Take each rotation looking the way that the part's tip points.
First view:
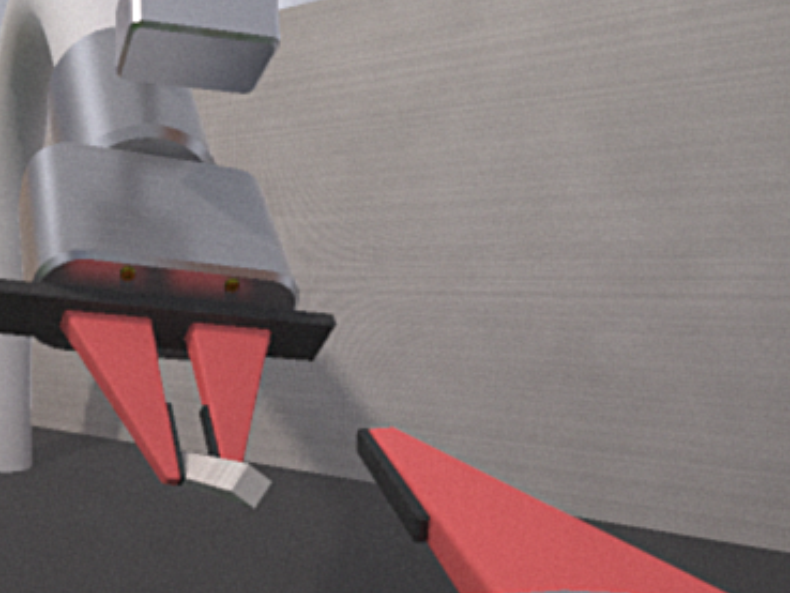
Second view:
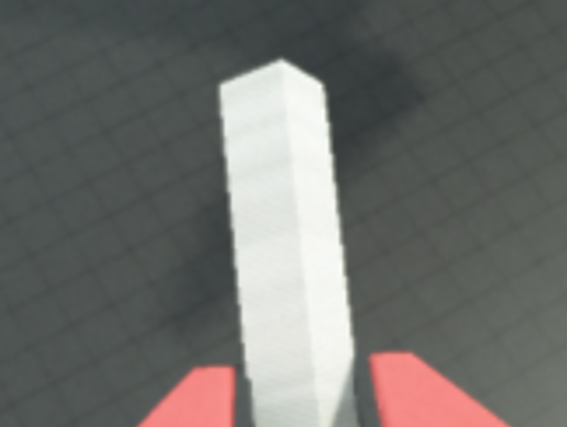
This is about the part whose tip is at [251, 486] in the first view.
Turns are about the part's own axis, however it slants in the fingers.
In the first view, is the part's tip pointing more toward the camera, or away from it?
Toward
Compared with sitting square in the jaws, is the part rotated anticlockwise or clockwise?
Anticlockwise
